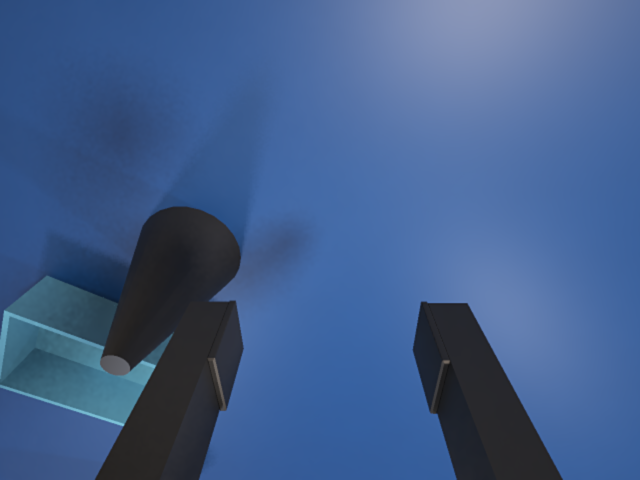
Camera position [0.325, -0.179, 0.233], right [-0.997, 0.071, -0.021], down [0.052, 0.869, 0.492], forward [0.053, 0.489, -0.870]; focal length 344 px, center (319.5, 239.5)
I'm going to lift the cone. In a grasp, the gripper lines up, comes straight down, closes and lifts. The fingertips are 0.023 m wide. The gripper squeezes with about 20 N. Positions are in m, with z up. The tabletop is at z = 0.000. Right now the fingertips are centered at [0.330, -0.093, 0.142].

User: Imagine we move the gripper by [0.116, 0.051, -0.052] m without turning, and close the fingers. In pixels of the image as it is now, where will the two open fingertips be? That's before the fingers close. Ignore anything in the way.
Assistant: [78, 334] and [185, 335]

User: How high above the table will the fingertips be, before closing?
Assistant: 0.090 m

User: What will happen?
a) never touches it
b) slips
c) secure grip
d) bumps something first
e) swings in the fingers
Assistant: c
